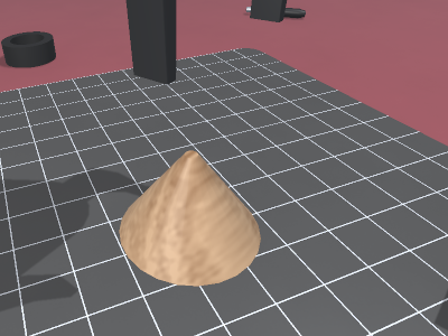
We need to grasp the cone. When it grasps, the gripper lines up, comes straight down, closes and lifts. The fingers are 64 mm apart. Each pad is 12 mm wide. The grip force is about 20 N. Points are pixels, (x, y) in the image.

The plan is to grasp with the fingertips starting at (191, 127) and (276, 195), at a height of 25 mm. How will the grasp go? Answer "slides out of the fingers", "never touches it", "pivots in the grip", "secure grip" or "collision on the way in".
never touches it
